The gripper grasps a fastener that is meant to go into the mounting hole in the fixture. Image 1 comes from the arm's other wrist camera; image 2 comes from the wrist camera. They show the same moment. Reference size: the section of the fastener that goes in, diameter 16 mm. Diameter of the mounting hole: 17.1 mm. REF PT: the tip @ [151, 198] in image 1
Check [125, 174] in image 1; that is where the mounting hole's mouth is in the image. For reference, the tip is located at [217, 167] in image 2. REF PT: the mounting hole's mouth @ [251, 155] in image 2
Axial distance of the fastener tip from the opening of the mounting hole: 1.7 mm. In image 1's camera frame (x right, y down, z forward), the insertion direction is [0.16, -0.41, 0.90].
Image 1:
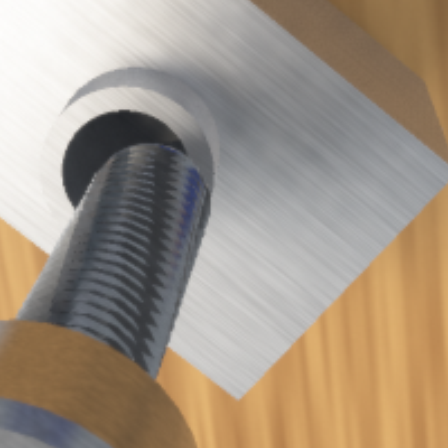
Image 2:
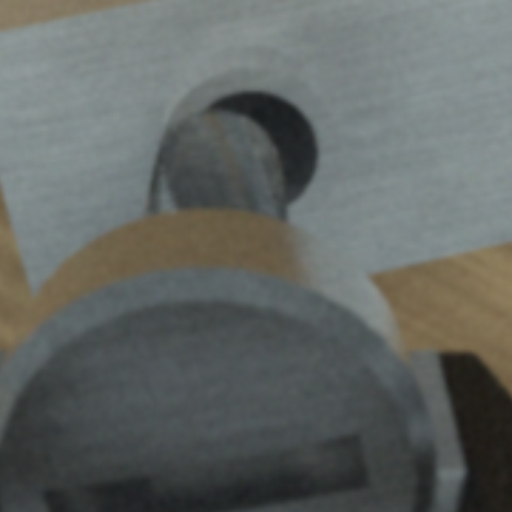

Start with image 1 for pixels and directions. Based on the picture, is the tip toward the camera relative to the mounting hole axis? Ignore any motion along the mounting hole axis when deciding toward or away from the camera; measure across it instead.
No
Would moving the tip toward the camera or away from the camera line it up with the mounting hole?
Toward
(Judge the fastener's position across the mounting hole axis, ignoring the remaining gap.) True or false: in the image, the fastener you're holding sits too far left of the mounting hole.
False
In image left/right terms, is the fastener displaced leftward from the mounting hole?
No
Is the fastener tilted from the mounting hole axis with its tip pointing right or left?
Right
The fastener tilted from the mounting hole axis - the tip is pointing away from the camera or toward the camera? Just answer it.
Toward
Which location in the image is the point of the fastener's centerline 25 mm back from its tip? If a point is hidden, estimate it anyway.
[117, 276]
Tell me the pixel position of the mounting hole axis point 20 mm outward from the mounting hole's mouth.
[105, 222]
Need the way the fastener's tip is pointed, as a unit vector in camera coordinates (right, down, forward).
[0.21, -0.46, 0.86]
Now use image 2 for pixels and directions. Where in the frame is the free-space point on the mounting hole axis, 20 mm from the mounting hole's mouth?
[256, 212]
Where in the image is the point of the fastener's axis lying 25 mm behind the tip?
[215, 227]
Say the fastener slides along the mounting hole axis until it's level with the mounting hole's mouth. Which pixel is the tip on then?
[217, 162]
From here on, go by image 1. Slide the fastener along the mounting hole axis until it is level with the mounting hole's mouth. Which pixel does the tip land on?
[152, 194]
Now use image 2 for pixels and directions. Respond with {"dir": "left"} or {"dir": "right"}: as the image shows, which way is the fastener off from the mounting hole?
{"dir": "left"}
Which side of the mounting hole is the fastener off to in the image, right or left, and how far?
Left, 4.4 mm
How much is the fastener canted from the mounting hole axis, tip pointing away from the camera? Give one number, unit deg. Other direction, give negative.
4
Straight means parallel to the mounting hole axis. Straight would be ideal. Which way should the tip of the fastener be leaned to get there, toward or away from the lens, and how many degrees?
Toward the lens, 4°
